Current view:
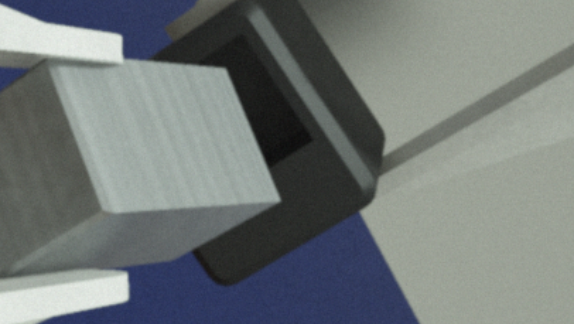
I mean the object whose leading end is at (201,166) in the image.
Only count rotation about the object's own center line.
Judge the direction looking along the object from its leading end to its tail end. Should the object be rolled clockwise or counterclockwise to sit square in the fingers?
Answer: counterclockwise
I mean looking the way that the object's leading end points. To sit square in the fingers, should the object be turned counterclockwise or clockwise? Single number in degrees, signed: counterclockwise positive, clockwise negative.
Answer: -25
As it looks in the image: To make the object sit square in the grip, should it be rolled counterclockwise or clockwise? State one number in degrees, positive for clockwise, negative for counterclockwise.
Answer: +25
